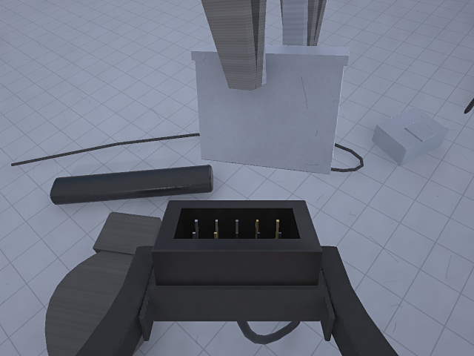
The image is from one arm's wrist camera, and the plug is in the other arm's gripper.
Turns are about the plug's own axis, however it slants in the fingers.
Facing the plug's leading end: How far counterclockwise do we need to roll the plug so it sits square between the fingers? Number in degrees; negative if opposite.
+18.1
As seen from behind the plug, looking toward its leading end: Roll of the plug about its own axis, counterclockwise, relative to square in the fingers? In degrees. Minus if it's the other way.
+18.1
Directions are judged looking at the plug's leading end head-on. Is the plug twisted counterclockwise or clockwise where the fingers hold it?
Clockwise
